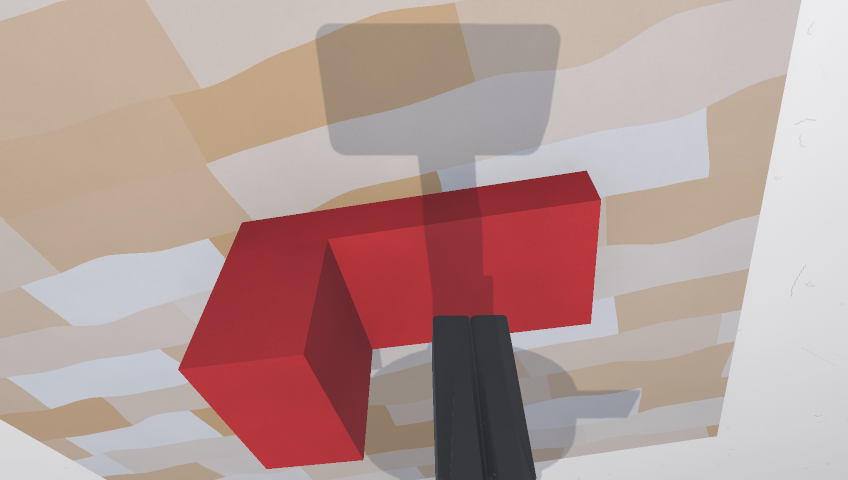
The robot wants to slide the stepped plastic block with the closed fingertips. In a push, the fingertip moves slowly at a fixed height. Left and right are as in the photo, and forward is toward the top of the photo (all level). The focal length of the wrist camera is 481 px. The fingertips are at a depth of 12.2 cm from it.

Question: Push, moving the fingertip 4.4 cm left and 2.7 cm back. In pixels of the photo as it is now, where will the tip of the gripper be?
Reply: (312, 397)

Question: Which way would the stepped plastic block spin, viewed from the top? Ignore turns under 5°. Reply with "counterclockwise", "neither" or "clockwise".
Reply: neither

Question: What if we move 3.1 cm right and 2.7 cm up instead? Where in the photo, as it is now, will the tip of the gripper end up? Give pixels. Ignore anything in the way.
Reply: (626, 440)

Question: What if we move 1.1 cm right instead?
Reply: (512, 337)
